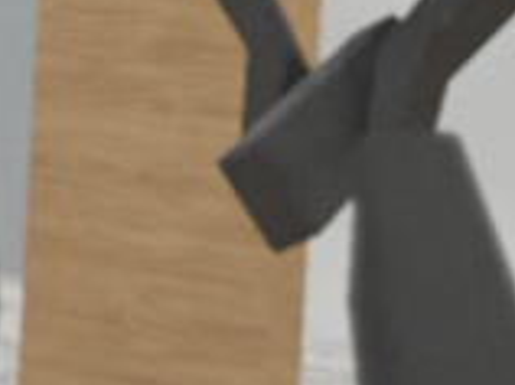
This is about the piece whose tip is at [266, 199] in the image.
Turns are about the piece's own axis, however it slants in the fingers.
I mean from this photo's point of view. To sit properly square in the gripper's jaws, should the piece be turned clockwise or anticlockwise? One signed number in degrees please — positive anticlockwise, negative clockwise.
-26

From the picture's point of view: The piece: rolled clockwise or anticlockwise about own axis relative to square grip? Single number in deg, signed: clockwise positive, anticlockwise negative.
-26
